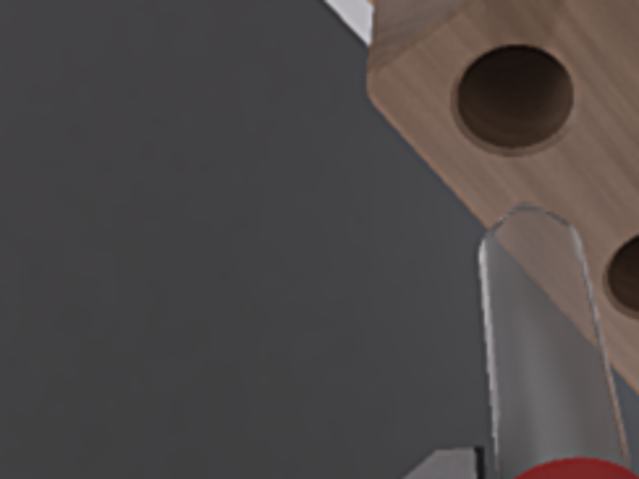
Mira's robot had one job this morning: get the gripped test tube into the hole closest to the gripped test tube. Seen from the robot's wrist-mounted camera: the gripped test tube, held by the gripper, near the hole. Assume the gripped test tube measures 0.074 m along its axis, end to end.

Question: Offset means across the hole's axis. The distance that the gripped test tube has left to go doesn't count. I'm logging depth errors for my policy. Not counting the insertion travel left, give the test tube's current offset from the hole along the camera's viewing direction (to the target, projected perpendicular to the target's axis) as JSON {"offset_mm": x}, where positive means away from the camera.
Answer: {"offset_mm": 12.1}
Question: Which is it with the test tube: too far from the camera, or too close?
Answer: Too far from the camera, 12.1 mm.
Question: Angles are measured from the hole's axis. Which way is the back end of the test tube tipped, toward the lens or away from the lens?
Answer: Toward the lens
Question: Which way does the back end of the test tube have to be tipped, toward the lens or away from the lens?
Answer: Away from the lens
